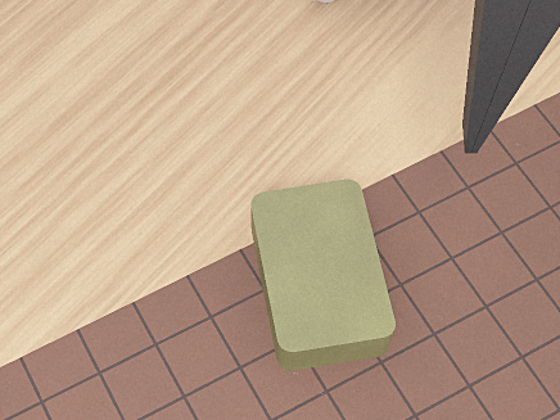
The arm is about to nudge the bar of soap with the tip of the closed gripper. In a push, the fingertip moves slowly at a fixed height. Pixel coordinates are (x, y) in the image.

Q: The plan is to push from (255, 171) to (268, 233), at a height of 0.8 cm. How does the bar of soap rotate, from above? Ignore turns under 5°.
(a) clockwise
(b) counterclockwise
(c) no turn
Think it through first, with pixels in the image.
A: In the image, it goes mostly down.
The center of mass is at (319, 273). Projected to the push's height, it's at (318, 277).
The push's line passes left of the center of mass.
Pushing down, left of the center of mass, turns it counterclockwise.
Answer: b
